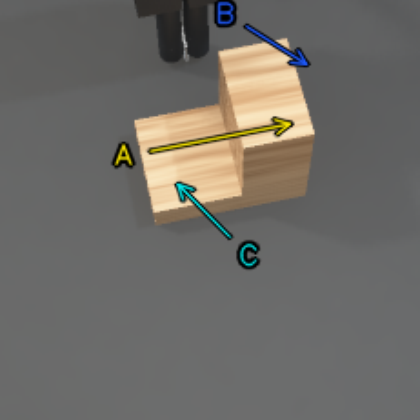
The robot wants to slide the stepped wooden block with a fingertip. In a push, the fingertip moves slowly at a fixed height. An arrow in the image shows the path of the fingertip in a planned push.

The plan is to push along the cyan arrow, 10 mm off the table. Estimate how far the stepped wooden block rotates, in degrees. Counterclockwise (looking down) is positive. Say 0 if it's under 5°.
-30
